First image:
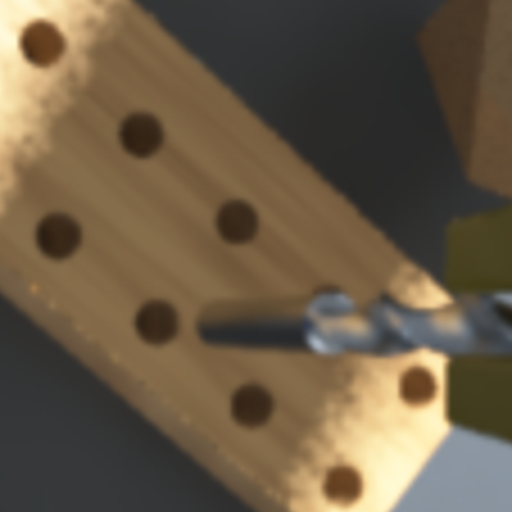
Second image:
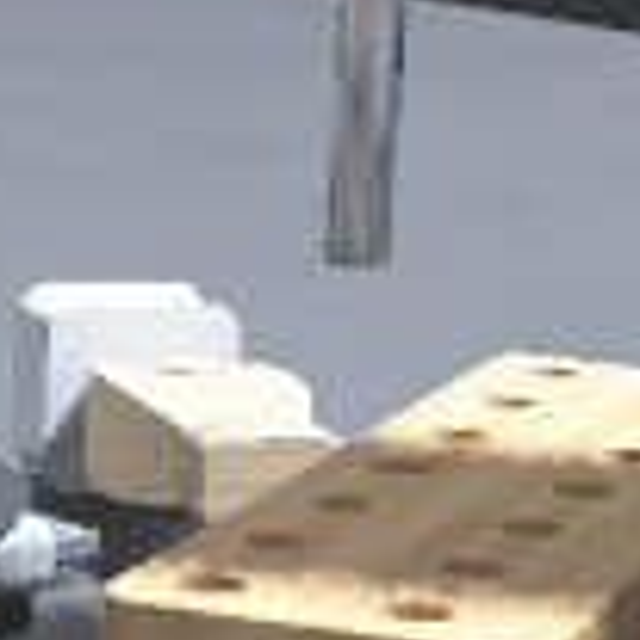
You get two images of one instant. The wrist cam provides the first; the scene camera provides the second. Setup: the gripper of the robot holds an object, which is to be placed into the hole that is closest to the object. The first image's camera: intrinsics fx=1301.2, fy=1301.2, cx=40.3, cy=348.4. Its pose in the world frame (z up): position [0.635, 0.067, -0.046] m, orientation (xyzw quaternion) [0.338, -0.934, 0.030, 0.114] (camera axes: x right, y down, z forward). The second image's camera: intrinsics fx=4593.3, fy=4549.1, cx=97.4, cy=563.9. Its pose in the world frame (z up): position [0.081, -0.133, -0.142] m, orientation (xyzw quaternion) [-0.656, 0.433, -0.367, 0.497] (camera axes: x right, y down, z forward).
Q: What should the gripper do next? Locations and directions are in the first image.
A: It's lined up and straight, so push it straight in.
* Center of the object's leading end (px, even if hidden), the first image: [217, 324]
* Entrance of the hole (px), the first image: [157, 322]
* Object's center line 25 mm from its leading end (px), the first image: [285, 324]
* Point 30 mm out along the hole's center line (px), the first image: [221, 322]
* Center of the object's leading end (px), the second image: [356, 263]
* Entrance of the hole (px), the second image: [341, 502]
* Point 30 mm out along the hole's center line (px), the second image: [358, 250]
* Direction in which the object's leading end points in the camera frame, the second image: [-0.05, 0.97, 0.24]
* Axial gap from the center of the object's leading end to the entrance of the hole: 28.5 mm
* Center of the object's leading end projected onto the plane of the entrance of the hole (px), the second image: [340, 502]
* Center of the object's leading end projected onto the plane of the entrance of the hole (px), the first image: [157, 323]
